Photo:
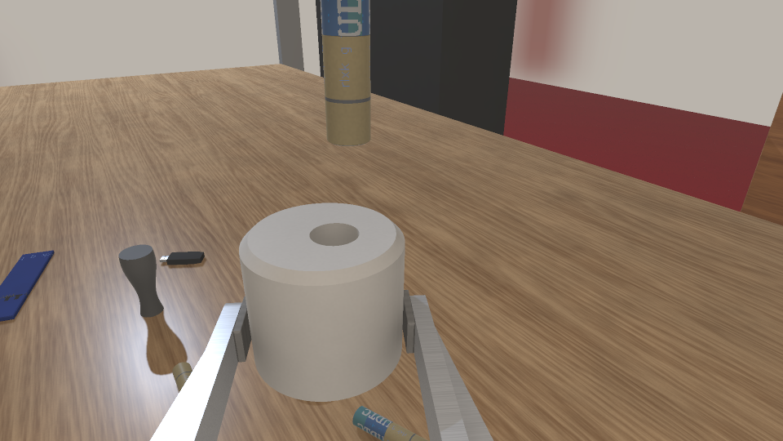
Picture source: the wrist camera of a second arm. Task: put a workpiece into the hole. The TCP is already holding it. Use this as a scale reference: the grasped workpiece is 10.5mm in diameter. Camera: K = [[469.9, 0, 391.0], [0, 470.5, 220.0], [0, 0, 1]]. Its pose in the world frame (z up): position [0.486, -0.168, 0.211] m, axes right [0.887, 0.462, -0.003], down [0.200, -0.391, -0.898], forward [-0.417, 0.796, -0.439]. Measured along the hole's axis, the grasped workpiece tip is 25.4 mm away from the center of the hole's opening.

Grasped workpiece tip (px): (348, 140)
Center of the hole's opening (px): (334, 234)
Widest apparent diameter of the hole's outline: 50 px
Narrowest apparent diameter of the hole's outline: 23 px
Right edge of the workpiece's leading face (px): (369, 140)
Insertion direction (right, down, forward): [-0.01, 0.90, 0.44]
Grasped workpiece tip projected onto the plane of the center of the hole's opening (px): (351, 234)
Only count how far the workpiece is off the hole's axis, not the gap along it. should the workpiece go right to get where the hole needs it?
no
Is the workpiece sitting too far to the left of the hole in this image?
No
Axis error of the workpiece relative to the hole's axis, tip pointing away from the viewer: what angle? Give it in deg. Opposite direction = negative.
0
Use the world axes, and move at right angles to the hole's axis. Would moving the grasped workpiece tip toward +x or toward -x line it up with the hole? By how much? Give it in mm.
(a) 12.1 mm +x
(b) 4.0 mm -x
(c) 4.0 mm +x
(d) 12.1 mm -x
b
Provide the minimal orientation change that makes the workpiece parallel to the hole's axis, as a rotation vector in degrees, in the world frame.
[0, 0, 0]
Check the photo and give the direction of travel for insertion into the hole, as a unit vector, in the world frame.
[-0.01, -0.01, -1.00]
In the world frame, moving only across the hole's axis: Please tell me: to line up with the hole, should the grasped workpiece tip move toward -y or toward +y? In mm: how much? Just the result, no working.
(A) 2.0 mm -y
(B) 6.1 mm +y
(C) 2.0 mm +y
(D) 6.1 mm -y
A
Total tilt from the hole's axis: 0°
